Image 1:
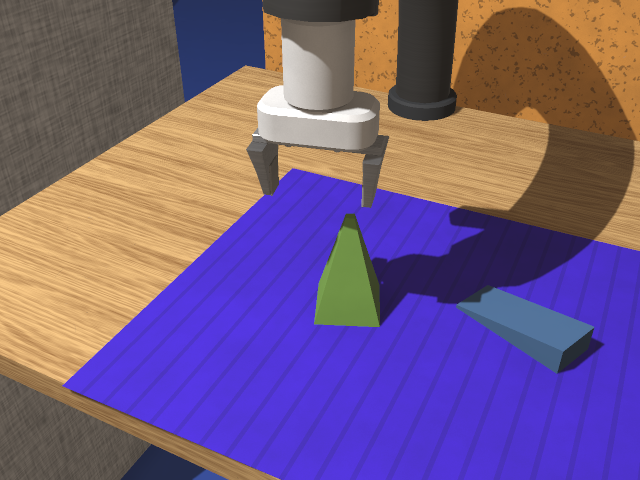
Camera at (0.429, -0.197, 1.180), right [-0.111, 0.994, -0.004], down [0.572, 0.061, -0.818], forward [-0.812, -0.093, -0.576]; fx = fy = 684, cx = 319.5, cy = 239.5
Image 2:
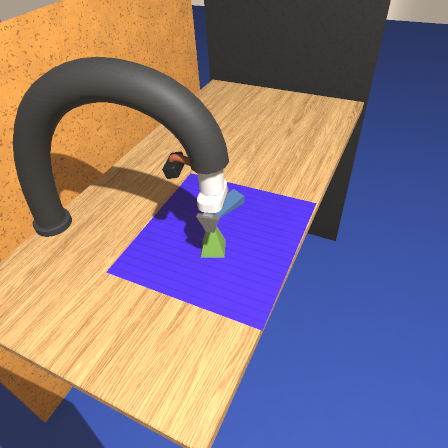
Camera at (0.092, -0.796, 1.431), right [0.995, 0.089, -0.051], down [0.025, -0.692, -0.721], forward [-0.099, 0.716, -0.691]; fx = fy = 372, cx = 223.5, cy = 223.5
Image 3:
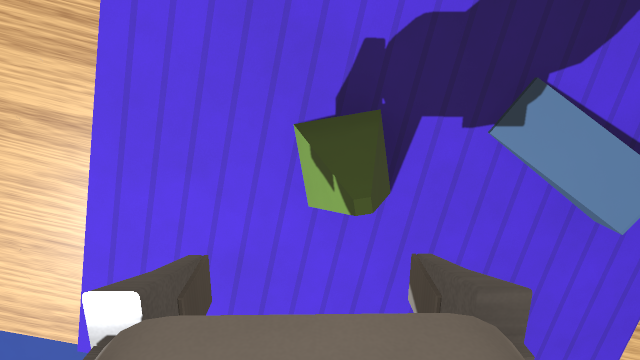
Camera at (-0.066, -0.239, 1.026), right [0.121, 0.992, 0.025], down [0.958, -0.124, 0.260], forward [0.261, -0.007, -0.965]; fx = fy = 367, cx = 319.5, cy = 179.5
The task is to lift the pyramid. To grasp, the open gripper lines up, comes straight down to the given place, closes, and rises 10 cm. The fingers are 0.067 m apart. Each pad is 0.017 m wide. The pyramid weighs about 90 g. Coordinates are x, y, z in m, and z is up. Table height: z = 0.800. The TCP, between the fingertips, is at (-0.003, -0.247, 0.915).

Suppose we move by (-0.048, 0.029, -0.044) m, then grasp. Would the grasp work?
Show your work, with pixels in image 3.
Open fingertips: (285, 112) and (445, 112)
Their height above the table: 0.071 m
Way in: clear.
Between the pads: nothing. They close 0.017 m to the side of it.
Answer: No

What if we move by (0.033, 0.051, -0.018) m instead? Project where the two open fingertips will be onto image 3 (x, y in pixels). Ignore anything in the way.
(362, 312) and (524, 310)

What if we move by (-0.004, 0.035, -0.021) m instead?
(311, 229) and (482, 228)
